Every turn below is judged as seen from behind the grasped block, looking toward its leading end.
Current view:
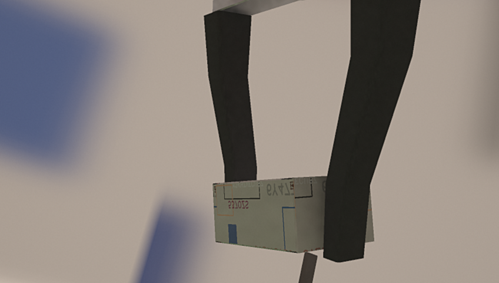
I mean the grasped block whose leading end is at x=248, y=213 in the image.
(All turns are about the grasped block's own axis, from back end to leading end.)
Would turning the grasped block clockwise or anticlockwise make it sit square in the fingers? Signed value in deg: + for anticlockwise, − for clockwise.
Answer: 8

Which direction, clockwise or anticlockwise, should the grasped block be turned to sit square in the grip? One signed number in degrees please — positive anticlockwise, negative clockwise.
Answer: 8
